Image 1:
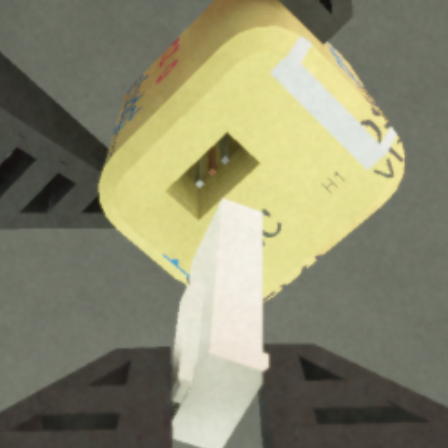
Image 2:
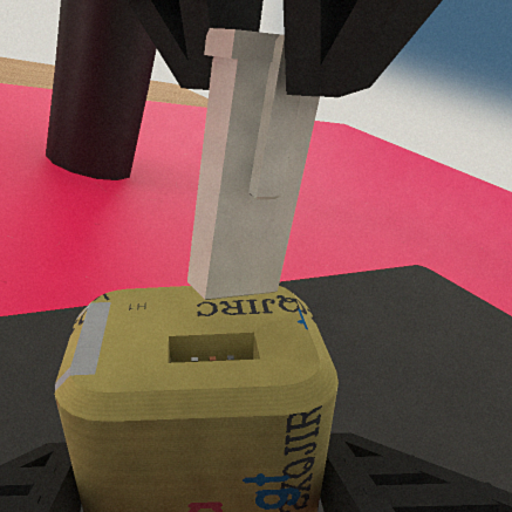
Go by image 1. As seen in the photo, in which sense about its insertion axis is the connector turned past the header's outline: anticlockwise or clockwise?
anticlockwise
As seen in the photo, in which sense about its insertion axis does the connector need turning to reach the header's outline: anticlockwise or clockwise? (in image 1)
clockwise
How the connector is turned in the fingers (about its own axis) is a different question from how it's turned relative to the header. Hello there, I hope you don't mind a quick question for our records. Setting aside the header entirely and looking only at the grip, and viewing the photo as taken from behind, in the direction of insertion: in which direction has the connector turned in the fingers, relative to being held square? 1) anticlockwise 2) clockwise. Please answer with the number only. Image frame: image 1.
2
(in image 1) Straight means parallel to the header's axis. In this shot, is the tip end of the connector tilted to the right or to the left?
It's tilted to the right.
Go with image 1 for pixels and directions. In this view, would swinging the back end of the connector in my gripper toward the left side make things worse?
Yes
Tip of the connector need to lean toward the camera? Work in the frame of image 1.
No
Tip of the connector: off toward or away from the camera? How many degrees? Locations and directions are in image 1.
Toward, 8°
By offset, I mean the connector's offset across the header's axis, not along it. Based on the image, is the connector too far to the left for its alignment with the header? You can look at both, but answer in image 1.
No
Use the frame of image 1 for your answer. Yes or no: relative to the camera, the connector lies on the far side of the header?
Yes
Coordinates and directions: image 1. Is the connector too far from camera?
Yes
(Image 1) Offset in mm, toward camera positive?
-5.0 mm
